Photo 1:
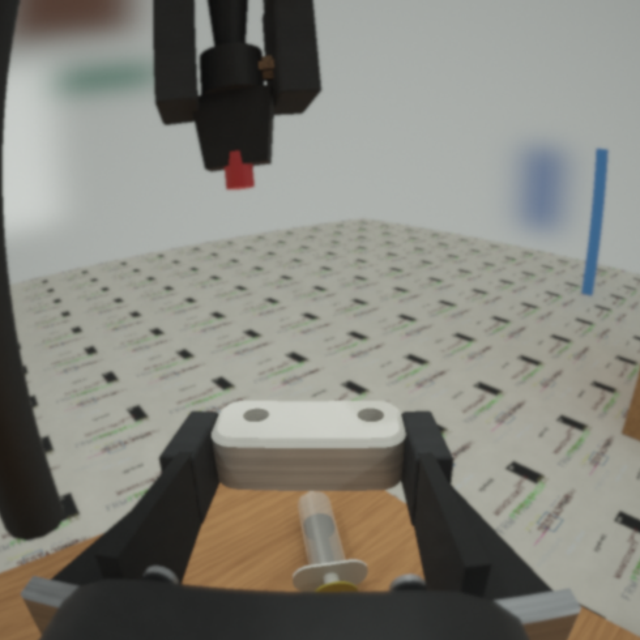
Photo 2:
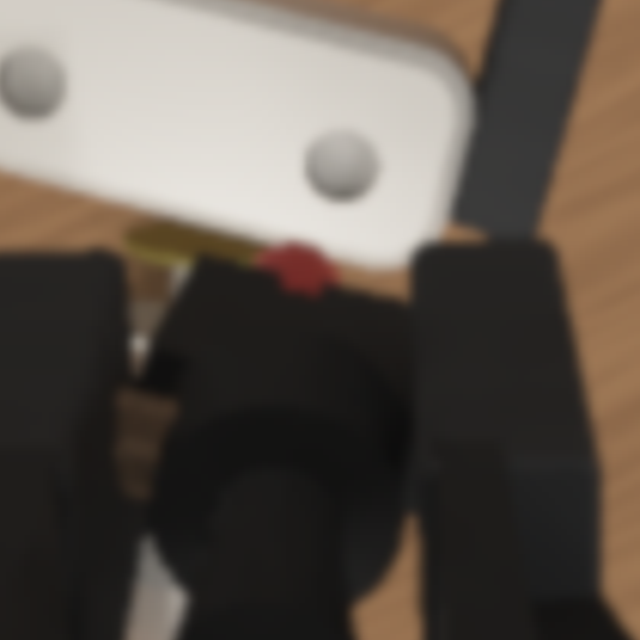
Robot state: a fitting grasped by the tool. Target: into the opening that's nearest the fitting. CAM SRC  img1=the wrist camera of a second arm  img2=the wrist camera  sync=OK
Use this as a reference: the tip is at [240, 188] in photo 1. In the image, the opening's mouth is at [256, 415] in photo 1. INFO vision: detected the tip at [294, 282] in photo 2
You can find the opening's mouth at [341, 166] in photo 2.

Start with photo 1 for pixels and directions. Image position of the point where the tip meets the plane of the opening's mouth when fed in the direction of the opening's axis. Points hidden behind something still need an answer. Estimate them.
[257, 424]
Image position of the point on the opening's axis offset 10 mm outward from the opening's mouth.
[252, 382]
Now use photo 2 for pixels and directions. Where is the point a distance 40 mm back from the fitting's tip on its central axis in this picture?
[270, 595]
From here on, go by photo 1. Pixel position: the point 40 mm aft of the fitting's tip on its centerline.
[229, 25]
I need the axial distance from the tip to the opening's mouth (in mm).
60.5 mm
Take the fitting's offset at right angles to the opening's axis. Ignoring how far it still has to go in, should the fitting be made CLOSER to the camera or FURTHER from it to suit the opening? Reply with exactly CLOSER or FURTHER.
FURTHER
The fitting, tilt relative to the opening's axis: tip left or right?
Right
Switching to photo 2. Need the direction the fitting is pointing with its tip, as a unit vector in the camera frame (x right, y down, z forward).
[0.00, -0.21, 0.98]
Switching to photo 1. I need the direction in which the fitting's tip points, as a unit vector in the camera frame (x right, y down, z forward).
[0.09, 0.97, 0.22]
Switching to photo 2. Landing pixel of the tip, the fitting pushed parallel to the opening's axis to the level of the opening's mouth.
[343, 114]
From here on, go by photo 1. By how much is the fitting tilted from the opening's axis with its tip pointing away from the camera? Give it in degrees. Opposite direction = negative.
-9
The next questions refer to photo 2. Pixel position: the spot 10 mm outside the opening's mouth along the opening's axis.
[335, 189]
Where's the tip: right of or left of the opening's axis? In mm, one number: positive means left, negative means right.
-0.2
